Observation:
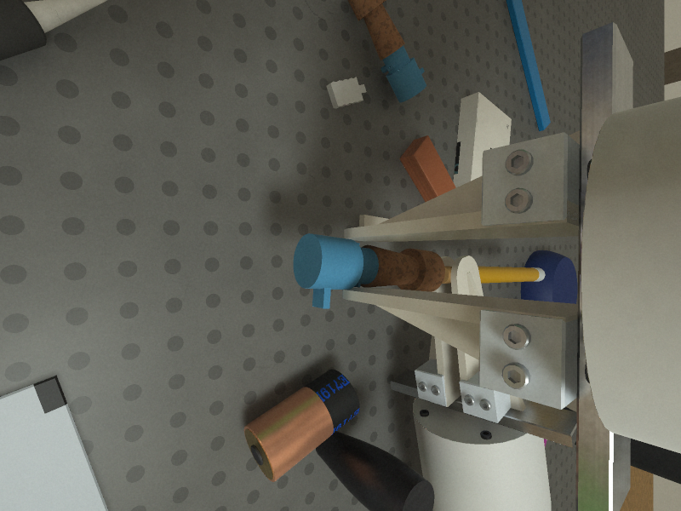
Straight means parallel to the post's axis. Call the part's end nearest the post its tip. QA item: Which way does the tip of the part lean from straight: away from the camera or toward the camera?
The tip leans 5° toward the camera.

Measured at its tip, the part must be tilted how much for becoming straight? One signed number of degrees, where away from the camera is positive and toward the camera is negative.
+5°

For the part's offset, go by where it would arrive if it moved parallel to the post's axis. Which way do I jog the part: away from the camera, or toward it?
away

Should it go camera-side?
No.

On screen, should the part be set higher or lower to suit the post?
lower

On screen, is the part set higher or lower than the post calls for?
higher

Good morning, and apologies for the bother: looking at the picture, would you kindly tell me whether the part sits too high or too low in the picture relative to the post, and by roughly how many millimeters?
Too high, by 1.4 mm

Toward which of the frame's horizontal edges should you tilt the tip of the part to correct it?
Toward the top edge

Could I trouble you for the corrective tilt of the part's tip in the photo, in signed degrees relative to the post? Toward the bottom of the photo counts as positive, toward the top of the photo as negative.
-3°

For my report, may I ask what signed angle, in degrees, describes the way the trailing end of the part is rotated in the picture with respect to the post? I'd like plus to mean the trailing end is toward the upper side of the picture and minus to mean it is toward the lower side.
+3°
